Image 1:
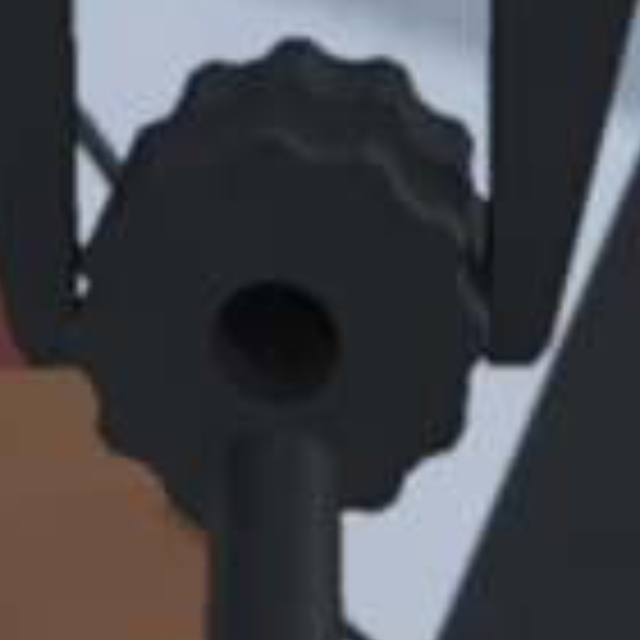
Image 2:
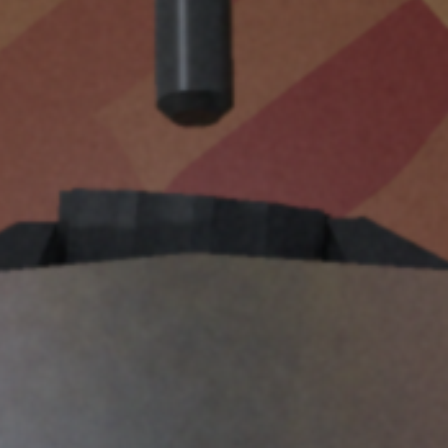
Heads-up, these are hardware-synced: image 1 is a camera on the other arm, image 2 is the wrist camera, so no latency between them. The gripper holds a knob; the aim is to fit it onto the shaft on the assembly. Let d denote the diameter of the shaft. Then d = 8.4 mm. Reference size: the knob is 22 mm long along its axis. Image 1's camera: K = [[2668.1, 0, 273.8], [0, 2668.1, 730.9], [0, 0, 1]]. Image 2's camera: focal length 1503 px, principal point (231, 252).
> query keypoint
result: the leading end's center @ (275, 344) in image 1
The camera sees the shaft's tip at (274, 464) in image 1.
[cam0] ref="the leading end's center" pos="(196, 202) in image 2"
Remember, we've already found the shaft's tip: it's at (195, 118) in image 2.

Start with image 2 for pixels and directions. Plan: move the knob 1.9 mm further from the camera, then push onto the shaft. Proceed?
Not yet. Tilt the knob's tail end 6° to the right and 15° nearer to the camera, pivoting on its leading end. Then make that move, and push it straight on.
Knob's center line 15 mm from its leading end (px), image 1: (295, 262)
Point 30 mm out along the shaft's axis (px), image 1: (274, 190)
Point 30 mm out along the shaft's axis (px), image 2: (199, 400)
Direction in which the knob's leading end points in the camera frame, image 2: [0.08, -1.00, 0.03]
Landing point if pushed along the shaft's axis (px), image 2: (194, 112)
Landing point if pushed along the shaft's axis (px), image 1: (275, 441)
